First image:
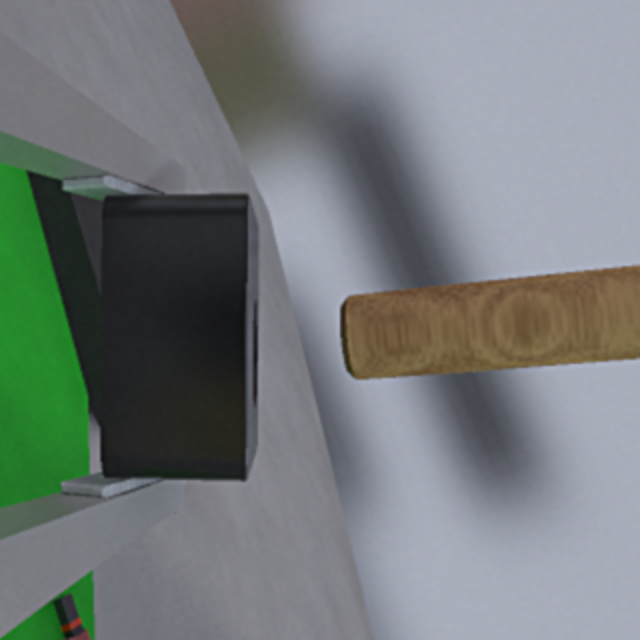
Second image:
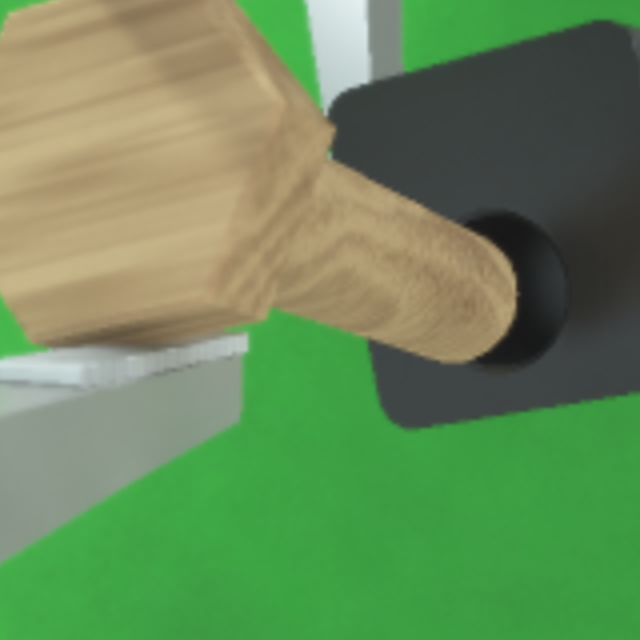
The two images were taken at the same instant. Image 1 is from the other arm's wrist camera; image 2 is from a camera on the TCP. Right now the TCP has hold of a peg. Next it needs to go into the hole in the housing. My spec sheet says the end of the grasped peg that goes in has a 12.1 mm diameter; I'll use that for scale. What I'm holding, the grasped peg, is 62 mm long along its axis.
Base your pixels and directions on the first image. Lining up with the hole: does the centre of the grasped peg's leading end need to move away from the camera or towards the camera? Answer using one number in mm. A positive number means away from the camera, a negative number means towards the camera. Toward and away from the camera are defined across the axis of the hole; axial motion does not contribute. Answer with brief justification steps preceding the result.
The first image: tip at (345, 338), hole at (255, 353)
The second image: tip at (459, 298), hole at (492, 291)
Let g be the gap along the axis, d the offset away from the first image's camera, and s the offset downward in the first image
s ≈ -2.2 mm
In the first image it looks 12.8 mm out along the axis: 1.0 g + 0.04 d = 12.8
In the second image it looks 0.2 mm across the axis (down is positive): 1.0 d + 0.05 s = 0.2
Solving: g = 12.8 mm, d = 0.3 mm
=> -0.3

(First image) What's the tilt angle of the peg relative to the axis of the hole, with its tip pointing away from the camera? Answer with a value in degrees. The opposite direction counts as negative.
11
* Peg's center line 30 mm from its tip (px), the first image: (573, 317)
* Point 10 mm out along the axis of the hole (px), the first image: (325, 353)
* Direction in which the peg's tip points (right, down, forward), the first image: [-0.95, 0.09, 0.31]
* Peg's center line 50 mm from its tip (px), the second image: (194, 188)
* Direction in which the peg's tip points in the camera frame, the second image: [0.44, 0.20, 0.87]
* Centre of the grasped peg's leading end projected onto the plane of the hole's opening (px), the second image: (513, 291)
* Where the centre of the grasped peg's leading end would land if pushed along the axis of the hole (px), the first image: (255, 337)

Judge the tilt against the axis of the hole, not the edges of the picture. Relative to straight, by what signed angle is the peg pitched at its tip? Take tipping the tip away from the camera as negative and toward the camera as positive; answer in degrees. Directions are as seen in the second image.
-5°

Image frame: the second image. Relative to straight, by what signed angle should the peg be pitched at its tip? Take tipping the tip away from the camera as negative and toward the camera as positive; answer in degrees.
+5°
